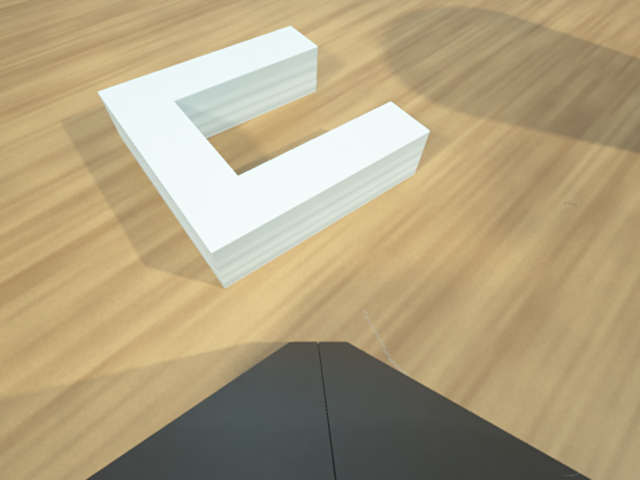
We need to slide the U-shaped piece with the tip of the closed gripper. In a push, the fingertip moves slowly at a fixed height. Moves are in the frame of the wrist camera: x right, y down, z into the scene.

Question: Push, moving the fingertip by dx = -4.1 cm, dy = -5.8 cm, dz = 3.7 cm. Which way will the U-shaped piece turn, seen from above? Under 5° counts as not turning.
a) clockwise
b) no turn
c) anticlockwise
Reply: a
